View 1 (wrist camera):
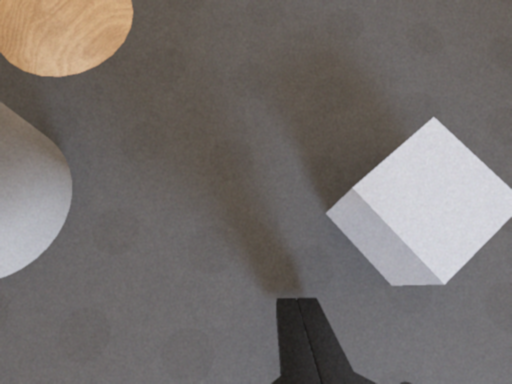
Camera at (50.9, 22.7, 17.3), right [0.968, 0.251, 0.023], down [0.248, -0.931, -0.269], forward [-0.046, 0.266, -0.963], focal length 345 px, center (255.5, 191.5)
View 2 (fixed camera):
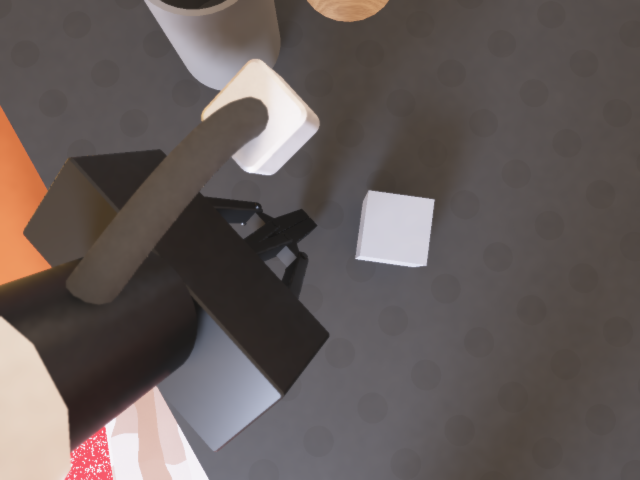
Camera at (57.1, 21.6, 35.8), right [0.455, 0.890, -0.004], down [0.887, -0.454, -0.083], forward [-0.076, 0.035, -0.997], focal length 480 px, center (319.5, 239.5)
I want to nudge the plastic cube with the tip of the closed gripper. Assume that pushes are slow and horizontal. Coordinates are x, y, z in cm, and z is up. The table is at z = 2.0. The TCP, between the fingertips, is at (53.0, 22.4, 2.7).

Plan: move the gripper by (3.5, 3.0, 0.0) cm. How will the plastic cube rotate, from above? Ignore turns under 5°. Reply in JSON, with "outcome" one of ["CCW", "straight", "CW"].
{"outcome": "CCW"}

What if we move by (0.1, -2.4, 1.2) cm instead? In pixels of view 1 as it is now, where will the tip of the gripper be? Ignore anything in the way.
(289, 382)

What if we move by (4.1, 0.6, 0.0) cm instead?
(399, 318)

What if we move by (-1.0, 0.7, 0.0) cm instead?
(275, 283)
